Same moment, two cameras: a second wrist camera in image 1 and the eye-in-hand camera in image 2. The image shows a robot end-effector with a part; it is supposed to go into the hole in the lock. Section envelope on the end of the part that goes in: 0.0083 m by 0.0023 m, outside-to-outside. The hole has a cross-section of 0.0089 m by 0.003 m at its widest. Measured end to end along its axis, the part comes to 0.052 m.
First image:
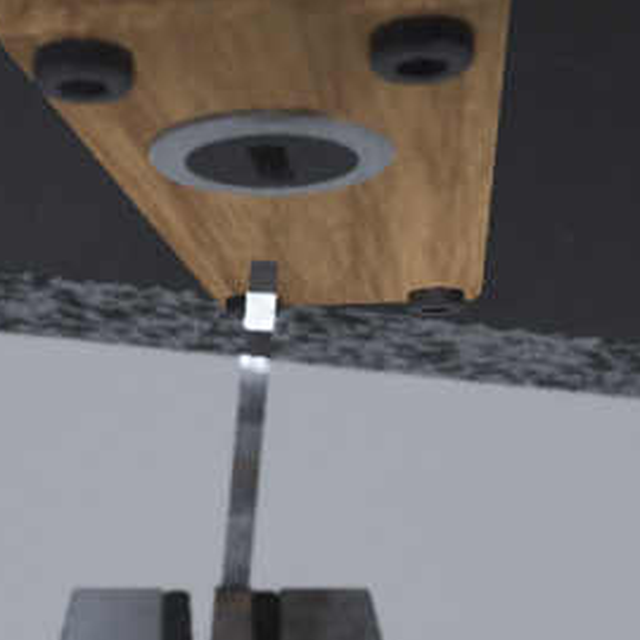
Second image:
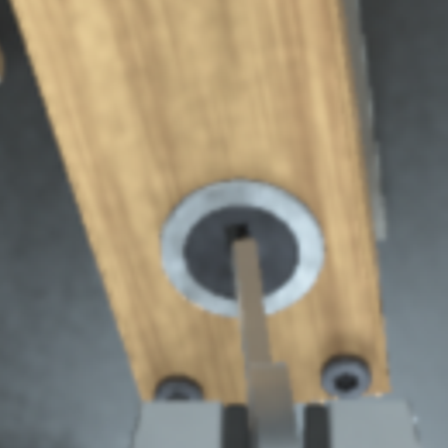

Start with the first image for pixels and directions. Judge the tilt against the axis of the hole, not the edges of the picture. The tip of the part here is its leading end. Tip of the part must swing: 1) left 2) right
1
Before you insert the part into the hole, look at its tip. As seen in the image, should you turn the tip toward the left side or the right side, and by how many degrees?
The left side, 5 degrees
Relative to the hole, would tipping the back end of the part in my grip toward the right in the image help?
Yes
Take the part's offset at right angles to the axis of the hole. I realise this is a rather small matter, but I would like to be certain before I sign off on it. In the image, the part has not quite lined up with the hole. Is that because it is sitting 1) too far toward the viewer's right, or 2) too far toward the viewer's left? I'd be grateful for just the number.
2
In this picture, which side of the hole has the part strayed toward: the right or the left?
It has strayed toward the left.
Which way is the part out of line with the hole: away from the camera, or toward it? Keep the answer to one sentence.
It is out of line away from the camera.
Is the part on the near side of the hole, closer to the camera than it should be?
No
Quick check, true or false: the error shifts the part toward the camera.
False
